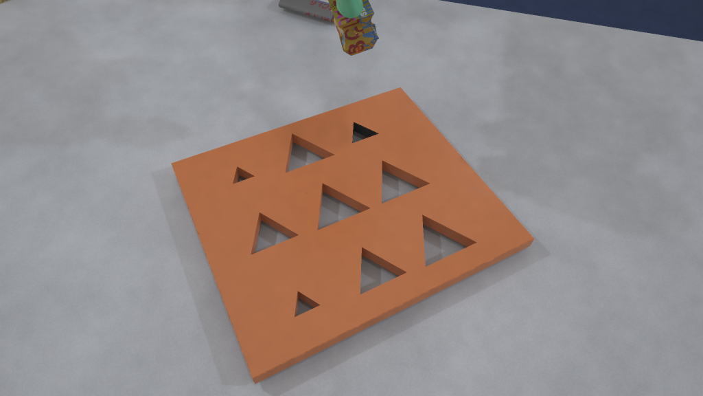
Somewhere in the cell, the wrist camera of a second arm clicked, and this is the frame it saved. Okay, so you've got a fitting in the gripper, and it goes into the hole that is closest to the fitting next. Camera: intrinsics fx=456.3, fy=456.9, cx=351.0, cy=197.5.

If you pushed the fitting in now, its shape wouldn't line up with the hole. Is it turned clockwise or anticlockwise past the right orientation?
It's turned clockwise past it.
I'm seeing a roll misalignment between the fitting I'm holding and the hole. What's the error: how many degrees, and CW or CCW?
13° CW
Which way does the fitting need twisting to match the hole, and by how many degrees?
Counterclockwise, 13°
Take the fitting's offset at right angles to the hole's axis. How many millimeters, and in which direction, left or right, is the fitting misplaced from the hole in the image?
3.1 mm, left
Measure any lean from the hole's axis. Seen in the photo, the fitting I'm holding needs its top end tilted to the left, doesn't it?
No
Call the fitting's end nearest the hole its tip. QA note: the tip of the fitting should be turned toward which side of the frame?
Left
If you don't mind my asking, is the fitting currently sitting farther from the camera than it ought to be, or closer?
closer
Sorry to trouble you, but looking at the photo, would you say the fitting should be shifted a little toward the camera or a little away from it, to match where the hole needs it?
away
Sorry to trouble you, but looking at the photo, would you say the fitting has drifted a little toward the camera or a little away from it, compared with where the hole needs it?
toward
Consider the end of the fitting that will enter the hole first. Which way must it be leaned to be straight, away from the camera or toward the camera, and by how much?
Toward the camera, 8°
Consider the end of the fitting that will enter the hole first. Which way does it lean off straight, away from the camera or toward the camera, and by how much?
Away from the camera, 8°
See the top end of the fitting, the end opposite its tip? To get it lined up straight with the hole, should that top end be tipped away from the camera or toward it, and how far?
Away from the camera, 8 degrees.
